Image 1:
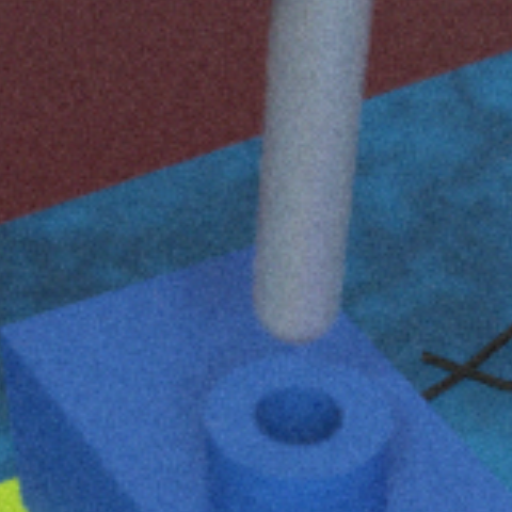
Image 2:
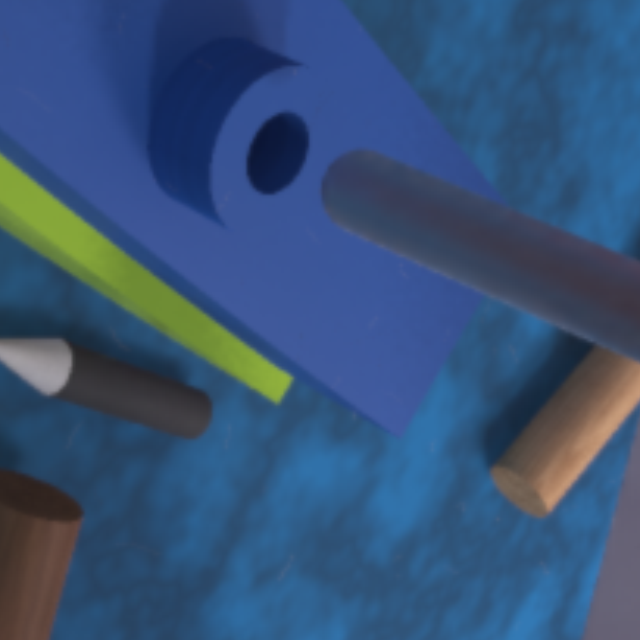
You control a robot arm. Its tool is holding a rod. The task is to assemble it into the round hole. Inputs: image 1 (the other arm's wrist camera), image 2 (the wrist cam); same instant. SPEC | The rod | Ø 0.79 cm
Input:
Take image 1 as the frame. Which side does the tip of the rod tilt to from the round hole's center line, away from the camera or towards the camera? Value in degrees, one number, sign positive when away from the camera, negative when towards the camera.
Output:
1
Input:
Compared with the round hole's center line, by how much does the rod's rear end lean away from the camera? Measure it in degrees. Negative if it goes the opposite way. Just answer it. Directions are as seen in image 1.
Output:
-1
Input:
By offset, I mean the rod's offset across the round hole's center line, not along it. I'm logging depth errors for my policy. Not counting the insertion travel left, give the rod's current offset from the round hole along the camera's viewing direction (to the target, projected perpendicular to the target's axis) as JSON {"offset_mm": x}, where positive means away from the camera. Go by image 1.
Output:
{"offset_mm": 0.8}
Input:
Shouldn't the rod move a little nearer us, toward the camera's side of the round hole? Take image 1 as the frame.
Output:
Yes
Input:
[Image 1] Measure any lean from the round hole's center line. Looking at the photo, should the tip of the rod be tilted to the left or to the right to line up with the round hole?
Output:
To the right.
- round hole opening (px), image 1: (298, 415)
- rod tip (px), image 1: (293, 334)
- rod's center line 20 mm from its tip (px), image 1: (310, 143)
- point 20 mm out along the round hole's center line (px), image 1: (302, 236)
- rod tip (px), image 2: (332, 178)
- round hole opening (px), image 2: (278, 153)
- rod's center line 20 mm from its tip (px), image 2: (492, 248)
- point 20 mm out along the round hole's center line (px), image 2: (418, 221)
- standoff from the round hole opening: 8.9 mm
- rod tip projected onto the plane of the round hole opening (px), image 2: (272, 149)
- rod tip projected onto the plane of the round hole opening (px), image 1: (292, 410)
